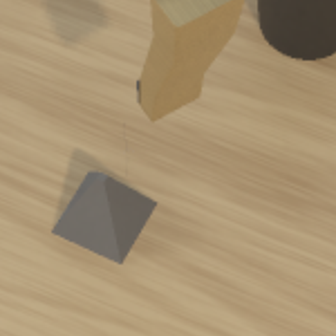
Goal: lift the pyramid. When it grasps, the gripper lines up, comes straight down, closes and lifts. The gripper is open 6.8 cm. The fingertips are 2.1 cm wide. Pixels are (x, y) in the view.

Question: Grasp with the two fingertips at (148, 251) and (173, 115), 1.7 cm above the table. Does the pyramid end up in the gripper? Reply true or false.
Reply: false
